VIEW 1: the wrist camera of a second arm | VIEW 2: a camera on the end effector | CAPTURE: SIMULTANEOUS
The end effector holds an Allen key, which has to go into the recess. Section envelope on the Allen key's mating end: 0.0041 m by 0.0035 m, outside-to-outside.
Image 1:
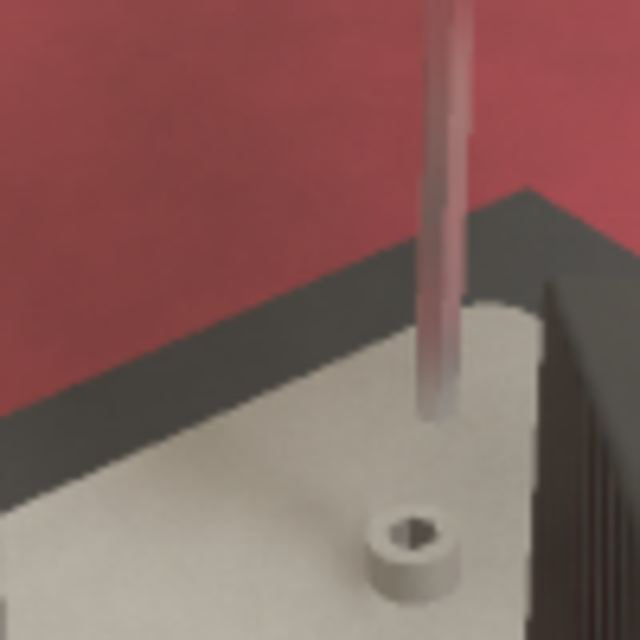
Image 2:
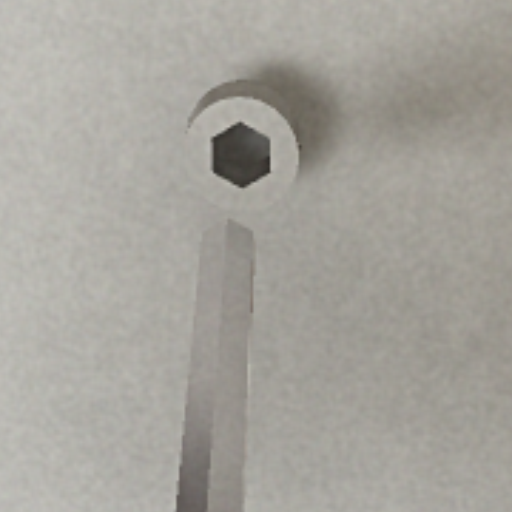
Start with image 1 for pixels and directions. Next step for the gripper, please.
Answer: Tilt the Allen key's back end 2.9 degrees left and 3.5 degrees toward the camera, pivoting on its leading end. Move the Allen key 2.4 mm left and 1.2 mm toward the camera. Then guide it straight in.
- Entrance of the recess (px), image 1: (412, 533)
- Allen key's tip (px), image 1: (435, 413)
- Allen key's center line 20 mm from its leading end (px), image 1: (442, 211)
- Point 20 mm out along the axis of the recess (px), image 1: (406, 353)
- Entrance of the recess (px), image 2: (241, 155)
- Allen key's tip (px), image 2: (228, 244)
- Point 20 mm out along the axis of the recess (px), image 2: (227, 240)
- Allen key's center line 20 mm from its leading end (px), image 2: (220, 371)
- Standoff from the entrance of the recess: 12.6 mm
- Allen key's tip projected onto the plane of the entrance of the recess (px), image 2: (236, 191)
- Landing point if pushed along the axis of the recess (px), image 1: (438, 524)
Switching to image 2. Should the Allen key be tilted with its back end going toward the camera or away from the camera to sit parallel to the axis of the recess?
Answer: Toward
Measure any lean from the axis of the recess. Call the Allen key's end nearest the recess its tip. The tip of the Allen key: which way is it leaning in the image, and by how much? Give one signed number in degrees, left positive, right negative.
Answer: 1.9°
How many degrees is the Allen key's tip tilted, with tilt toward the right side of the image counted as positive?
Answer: -1.9°
